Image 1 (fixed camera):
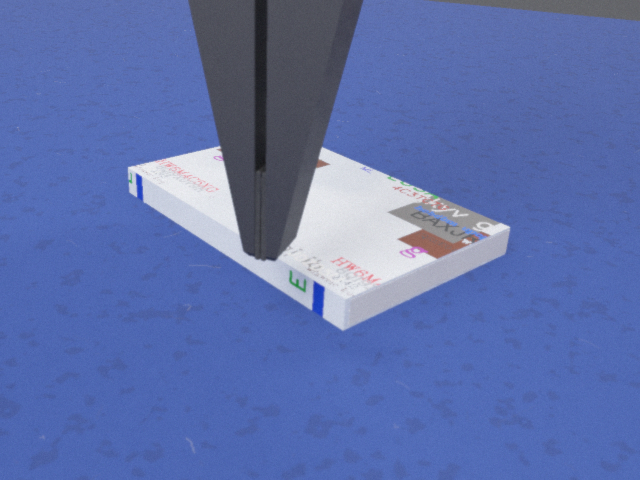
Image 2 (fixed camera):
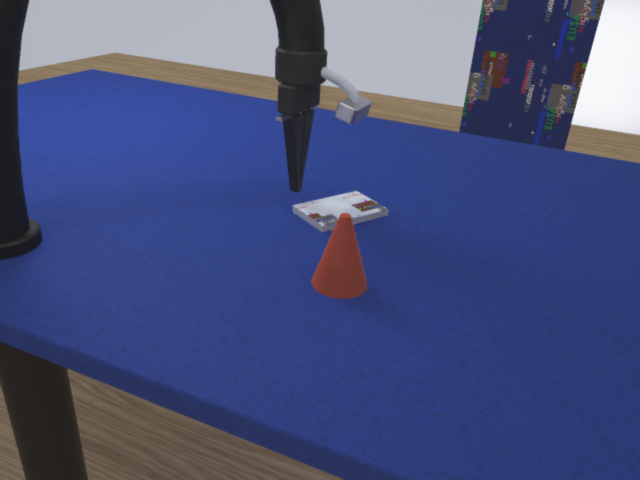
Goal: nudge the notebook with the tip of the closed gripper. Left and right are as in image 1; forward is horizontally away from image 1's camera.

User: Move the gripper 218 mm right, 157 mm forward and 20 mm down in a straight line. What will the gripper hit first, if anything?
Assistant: Nothing
